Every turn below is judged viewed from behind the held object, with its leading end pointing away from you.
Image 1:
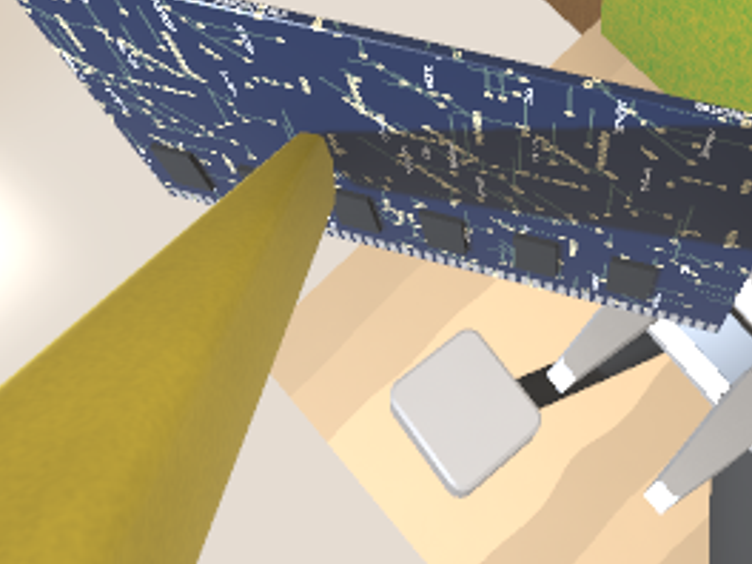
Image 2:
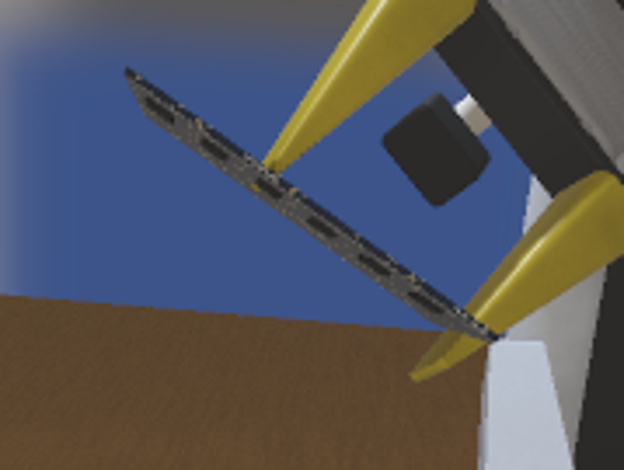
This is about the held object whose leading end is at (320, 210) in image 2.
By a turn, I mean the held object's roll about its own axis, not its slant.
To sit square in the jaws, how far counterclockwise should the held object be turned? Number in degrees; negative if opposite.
15
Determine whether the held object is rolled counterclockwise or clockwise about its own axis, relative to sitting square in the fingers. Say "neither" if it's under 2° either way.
clockwise
